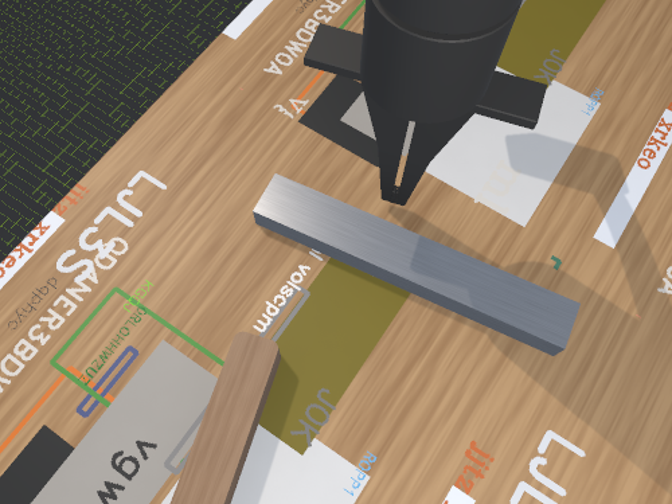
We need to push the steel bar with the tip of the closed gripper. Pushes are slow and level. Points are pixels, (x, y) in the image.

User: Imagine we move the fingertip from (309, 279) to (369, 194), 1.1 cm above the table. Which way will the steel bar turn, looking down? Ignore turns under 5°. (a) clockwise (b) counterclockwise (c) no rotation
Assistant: a
